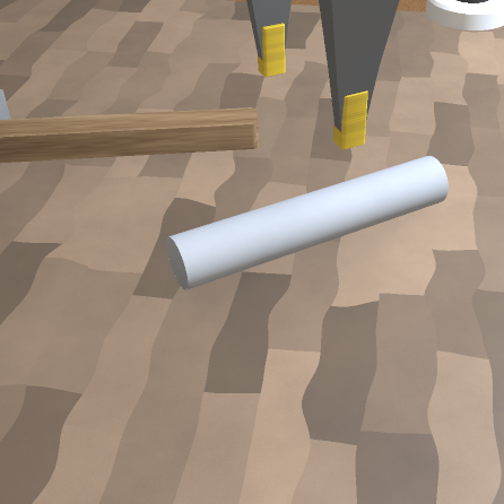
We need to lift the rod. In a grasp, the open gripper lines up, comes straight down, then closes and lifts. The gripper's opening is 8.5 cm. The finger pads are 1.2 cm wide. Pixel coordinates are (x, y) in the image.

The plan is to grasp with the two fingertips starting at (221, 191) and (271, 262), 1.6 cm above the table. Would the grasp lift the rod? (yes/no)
yes
